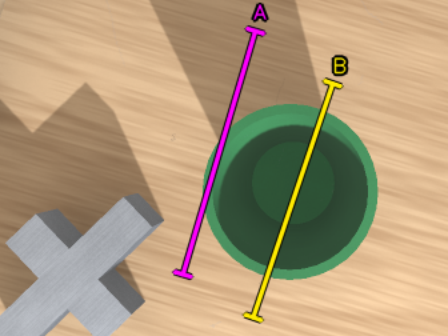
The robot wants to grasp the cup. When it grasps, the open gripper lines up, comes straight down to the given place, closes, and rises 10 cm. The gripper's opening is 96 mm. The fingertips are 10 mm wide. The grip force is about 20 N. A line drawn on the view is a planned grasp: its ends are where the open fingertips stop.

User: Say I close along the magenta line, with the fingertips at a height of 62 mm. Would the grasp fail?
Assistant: Yes
